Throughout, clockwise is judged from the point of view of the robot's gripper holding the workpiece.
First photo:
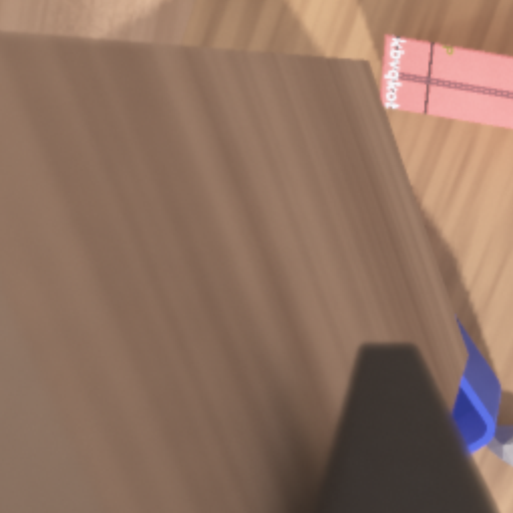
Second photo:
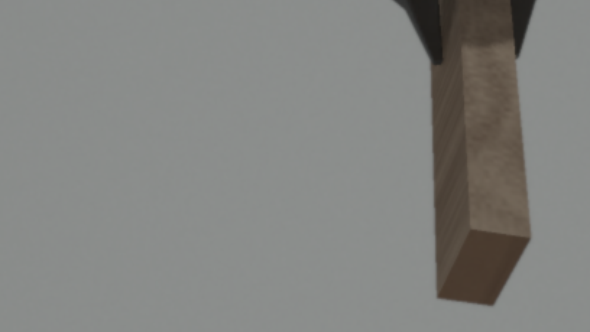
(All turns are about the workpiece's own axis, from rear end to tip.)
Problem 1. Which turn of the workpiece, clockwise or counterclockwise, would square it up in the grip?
Clockwise
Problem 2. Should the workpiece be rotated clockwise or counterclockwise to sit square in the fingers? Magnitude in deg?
Clockwise, 16°
